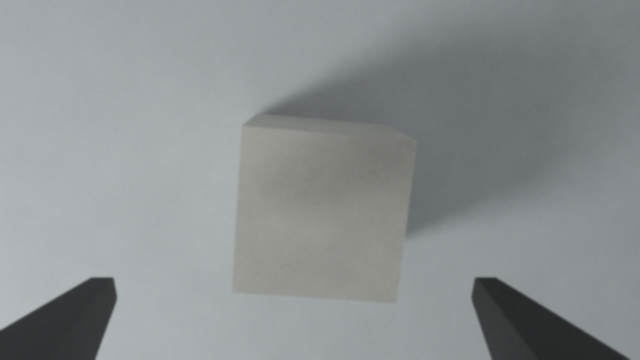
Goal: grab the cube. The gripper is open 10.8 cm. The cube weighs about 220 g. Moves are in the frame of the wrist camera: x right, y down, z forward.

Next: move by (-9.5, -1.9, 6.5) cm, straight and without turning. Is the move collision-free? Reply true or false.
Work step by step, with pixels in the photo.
Path of the gripper's tip: (297, 287) to (82, 212)
Height above the table: 9.7 cm to 2.6 cm
After 5.7 cm, a finger hits the cube at (321, 252).
Answer: false

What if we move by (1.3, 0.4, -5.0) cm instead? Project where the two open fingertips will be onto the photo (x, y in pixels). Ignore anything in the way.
(81, 357) and (605, 354)

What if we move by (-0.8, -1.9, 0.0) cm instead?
(88, 221) and (446, 223)

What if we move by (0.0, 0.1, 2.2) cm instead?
(141, 276) and (454, 276)
